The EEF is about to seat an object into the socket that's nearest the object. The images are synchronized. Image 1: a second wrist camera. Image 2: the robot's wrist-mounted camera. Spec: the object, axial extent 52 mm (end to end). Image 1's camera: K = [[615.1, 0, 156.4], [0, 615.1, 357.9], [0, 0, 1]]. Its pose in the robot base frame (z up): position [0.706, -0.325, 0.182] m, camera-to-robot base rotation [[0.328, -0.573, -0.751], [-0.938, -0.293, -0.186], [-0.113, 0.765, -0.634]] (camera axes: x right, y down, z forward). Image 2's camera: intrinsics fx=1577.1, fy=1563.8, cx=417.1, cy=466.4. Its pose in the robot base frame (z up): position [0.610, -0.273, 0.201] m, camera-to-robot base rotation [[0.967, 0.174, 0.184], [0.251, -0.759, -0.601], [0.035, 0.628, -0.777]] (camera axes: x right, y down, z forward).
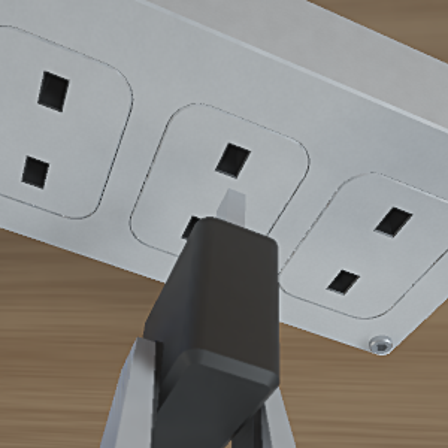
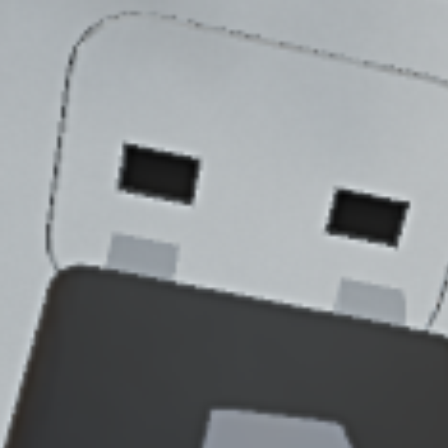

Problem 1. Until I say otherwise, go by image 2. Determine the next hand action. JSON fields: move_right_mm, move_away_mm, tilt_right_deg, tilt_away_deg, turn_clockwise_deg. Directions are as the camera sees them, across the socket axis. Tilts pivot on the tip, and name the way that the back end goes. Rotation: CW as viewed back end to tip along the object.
{"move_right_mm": 0.0, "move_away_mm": -0.2, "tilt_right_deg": 0, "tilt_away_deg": 0, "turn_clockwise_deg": 0}
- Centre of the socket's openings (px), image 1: (213, 197)
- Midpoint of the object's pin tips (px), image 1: (211, 238)
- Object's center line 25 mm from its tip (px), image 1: (203, 317)
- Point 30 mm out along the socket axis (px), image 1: (206, 282)
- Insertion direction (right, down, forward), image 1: [0.11, -0.77, 0.63]
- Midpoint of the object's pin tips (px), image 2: (257, 276)
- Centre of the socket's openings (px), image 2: (264, 196)
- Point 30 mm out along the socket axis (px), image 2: (250, 360)
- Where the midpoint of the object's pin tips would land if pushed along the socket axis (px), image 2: (263, 198)
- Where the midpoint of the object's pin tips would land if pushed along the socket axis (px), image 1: (214, 198)
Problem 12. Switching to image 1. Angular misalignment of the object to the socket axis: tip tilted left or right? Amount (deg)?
0°
